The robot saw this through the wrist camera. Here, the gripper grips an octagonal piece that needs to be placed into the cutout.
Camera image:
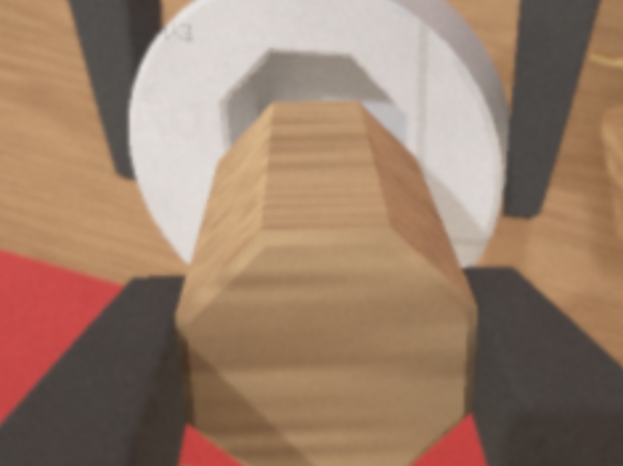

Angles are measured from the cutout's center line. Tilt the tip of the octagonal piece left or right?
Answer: Right

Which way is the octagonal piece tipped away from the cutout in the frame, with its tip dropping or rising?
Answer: dropping

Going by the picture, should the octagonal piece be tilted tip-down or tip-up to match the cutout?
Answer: tip-up
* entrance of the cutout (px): (314, 146)
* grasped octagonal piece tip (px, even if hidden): (318, 195)
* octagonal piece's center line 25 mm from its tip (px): (321, 252)
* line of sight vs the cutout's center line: 29°
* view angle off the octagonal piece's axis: 19°
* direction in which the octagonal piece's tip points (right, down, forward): [-0.06, -0.41, 0.91]
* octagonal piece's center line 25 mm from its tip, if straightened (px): (269, 272)
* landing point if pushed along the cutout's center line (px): (348, 148)
